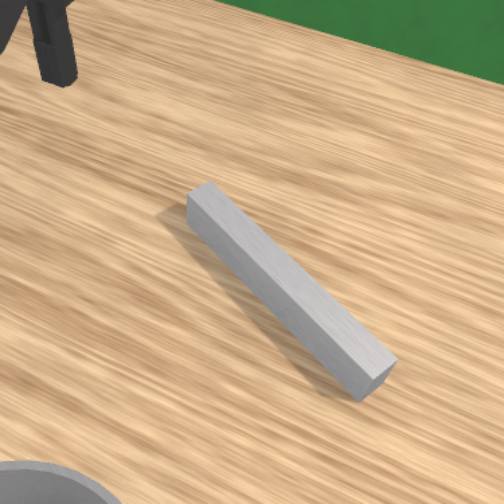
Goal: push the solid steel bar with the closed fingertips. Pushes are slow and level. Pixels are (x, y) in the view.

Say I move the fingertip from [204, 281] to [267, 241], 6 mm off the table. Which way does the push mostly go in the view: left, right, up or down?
right

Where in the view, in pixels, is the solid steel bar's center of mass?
[278, 282]

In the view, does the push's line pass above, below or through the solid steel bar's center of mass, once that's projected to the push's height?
Above it

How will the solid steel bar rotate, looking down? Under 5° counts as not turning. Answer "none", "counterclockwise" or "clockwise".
clockwise
